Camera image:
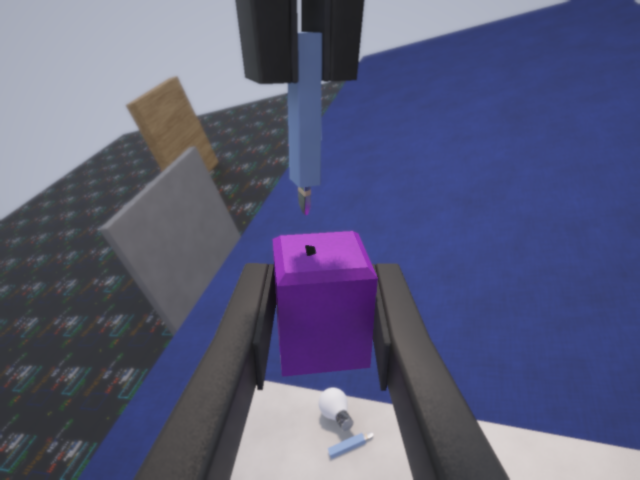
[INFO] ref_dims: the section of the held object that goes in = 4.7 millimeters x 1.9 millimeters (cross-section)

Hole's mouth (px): (310, 250)
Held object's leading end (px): (305, 213)
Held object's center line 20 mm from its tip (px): (304, 127)
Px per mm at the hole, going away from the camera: 2.2
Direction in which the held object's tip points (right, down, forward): [-0.01, 0.90, 0.44]
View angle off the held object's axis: 67°
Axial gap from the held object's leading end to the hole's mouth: 9 mm
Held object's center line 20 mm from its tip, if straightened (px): (304, 129)
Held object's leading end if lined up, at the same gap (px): (310, 218)
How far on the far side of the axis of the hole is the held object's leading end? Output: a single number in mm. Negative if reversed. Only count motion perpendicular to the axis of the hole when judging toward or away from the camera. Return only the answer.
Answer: 3
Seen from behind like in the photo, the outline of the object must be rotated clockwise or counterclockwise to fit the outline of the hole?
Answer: clockwise
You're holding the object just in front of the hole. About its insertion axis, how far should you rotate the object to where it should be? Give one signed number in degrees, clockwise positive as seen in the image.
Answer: +14°
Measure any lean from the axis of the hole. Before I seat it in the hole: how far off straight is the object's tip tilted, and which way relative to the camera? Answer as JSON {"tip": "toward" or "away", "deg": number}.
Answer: {"tip": "toward", "deg": 4}
